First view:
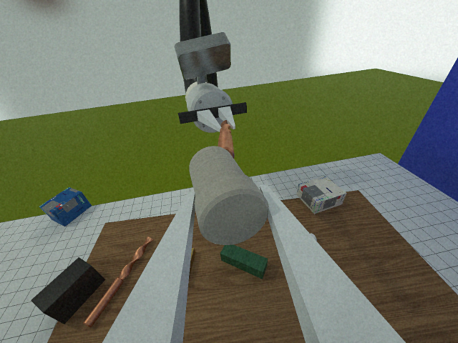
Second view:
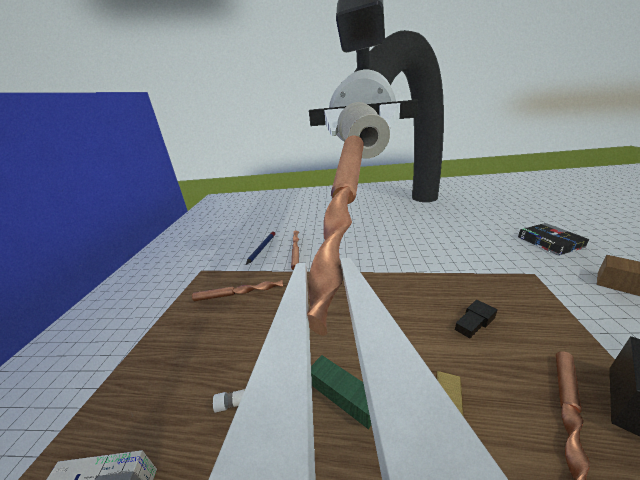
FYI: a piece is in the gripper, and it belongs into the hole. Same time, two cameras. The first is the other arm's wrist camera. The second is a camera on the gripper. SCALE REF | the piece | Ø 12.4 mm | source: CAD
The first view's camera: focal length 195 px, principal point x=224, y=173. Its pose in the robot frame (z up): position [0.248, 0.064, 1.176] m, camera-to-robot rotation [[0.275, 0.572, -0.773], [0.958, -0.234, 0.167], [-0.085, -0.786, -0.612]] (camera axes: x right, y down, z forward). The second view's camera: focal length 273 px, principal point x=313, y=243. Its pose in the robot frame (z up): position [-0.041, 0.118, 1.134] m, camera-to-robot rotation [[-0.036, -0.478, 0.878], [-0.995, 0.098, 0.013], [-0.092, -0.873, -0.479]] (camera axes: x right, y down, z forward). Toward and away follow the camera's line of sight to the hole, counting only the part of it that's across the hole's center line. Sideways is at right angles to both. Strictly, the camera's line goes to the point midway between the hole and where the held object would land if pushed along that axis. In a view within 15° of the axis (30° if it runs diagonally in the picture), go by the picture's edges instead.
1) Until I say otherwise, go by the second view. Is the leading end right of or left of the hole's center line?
left
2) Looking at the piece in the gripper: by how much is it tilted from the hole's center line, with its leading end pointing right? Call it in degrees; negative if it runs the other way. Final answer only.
14
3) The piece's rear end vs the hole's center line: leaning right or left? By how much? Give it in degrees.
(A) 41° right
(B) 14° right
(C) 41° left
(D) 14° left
D
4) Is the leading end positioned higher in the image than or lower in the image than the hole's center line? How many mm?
lower, 1.6 mm
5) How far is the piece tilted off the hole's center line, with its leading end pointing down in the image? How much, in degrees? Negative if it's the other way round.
-11
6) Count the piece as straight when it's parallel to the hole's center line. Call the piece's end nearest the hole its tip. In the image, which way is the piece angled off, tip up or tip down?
Tip up
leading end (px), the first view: x=225, y=156
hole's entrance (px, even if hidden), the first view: x=211, y=166
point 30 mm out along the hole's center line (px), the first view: x=203, y=148
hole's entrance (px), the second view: x=369, y=137
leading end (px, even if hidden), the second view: x=353, y=144
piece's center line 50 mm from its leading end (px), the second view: x=344, y=187
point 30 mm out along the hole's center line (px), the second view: x=380, y=149
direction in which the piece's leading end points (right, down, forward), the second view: [0.19, -0.69, 0.70]
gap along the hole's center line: 10.7 mm
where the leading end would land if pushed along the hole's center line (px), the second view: x=351, y=140
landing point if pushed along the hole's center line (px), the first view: x=230, y=163
